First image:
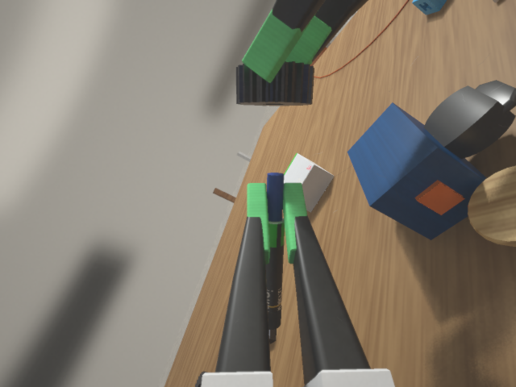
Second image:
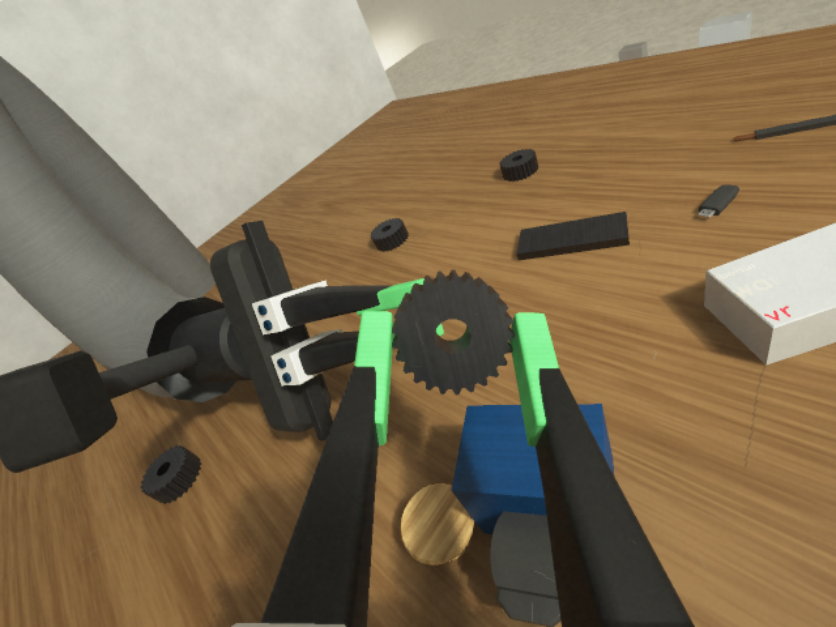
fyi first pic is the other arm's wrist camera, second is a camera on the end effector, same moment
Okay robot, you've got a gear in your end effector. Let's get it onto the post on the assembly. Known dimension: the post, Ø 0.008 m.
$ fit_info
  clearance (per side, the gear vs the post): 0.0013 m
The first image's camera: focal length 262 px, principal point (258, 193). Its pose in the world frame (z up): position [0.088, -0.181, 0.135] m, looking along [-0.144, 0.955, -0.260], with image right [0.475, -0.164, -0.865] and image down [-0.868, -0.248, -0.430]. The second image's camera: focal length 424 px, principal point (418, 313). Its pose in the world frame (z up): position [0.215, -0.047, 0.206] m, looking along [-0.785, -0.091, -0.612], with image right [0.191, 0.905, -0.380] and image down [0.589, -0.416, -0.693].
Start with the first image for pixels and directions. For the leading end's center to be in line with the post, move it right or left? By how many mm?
1.8 mm right
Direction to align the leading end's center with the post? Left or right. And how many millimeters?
1.8 mm right
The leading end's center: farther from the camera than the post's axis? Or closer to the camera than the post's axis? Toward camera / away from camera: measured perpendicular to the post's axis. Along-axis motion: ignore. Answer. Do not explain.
farther
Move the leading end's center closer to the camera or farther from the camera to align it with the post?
closer
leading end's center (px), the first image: (273, 104)
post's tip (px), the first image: (275, 174)
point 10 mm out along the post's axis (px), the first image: (276, 152)
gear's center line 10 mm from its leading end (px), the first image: (274, 81)
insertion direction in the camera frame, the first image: [-0.02, 0.97, 0.25]
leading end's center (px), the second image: (450, 324)
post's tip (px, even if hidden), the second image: (418, 317)
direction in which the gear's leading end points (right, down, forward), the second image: [0.04, -0.20, 0.98]
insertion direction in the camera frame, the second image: [0.01, -0.20, 0.98]
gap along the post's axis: 31.7 mm
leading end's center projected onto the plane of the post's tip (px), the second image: (445, 307)
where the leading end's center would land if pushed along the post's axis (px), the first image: (272, 169)
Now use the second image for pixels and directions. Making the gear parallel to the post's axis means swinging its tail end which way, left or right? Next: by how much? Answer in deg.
1.6° right
